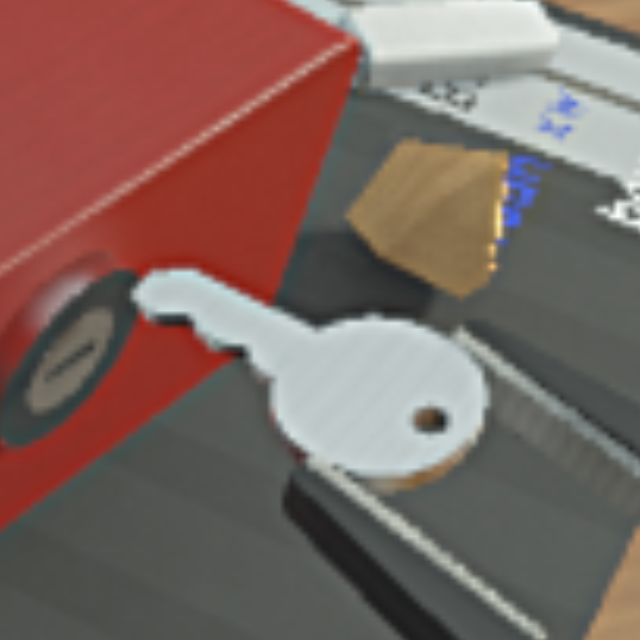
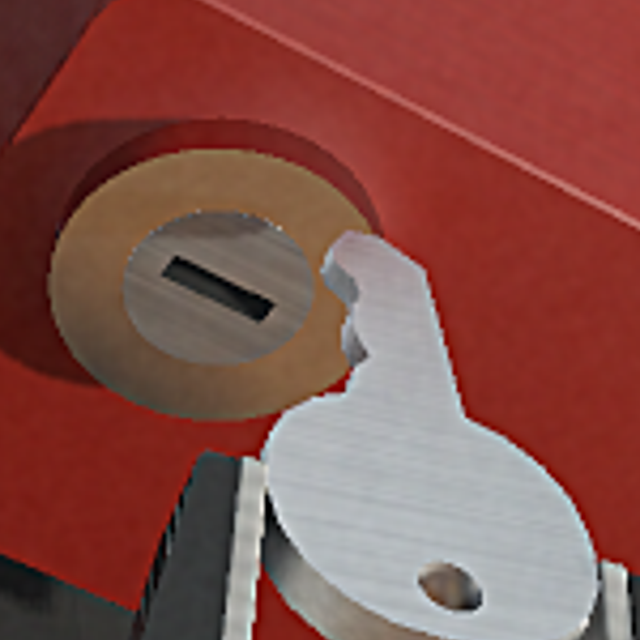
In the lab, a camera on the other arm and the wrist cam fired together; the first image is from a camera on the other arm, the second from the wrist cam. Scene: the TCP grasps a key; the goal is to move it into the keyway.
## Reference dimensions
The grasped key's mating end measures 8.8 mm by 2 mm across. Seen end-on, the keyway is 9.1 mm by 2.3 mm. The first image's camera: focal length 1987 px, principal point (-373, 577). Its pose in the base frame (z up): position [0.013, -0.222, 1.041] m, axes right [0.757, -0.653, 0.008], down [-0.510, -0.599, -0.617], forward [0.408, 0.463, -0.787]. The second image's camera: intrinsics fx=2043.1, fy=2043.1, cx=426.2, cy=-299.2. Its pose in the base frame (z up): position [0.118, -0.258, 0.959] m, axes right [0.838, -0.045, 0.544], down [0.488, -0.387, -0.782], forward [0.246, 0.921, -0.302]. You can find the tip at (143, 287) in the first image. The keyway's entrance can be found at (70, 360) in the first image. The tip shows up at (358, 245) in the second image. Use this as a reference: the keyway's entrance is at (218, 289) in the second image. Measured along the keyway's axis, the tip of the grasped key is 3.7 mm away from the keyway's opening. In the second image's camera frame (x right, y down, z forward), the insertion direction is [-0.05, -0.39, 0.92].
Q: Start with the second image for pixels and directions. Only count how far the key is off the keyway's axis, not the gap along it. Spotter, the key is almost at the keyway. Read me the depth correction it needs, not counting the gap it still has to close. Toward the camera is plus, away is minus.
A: -7 mm
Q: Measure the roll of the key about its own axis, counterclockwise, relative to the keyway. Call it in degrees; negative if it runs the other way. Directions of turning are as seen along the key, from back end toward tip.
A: 12
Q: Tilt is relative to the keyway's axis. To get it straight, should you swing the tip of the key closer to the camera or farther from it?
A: closer
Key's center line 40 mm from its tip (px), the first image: (452, 440)
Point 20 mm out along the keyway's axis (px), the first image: (199, 454)
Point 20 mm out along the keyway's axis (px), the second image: (204, 479)
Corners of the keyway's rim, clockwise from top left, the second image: (175, 254), (276, 303), (260, 323), (160, 275)
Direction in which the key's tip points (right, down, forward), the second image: [-0.16, -0.31, 0.94]
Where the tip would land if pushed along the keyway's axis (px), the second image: (357, 214)
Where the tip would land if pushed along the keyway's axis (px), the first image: (119, 271)
